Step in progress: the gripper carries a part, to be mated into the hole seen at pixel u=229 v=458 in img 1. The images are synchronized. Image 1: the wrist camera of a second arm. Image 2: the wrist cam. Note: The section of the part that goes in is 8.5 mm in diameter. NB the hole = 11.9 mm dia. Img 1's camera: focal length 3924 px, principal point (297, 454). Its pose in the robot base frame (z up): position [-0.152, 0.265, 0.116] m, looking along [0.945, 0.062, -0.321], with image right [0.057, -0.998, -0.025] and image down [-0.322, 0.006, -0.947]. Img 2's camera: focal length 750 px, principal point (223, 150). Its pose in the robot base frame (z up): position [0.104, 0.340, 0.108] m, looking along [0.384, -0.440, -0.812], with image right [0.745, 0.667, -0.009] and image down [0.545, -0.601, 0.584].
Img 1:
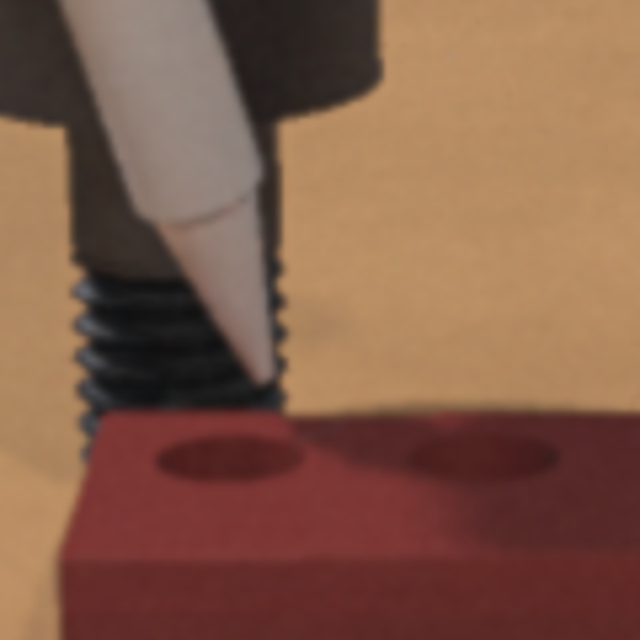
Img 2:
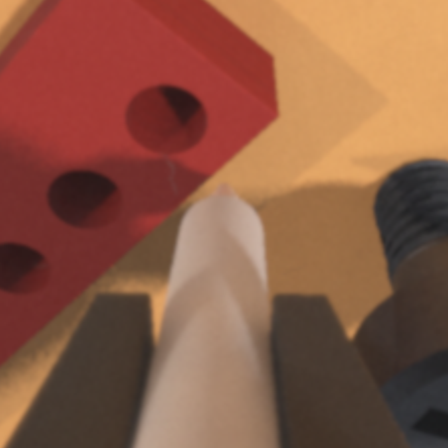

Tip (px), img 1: (264, 375)
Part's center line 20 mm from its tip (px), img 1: (191, 165)
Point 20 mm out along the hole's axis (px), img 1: (221, 210)
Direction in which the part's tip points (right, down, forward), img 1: [0.28, 0.81, 0.51]
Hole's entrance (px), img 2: (166, 120)
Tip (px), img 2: (224, 188)
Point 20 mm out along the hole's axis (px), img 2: (154, 212)
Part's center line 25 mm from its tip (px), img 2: (219, 257)
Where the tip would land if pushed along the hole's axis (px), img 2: (224, 177)
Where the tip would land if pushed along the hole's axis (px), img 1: (265, 407)

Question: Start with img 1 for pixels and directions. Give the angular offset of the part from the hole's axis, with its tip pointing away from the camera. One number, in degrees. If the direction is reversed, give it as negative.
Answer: 13.1

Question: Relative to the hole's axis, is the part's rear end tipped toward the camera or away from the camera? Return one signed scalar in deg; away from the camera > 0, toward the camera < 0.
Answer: -13.1

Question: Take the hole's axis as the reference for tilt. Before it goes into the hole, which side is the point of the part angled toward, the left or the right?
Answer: It's angled toward the right.

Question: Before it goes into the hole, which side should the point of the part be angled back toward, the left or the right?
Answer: It should be angled back toward the left.

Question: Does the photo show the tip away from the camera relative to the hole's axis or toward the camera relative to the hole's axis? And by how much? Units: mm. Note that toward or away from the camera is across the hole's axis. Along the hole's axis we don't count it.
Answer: Away, 12.8 mm

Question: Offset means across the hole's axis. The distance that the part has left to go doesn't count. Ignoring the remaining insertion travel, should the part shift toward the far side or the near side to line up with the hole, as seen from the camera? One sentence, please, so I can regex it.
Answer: It should shift toward the near side.

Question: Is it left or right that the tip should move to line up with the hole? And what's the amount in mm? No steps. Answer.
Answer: Left, 2.9 mm

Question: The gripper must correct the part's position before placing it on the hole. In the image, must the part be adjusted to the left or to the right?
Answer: To the left
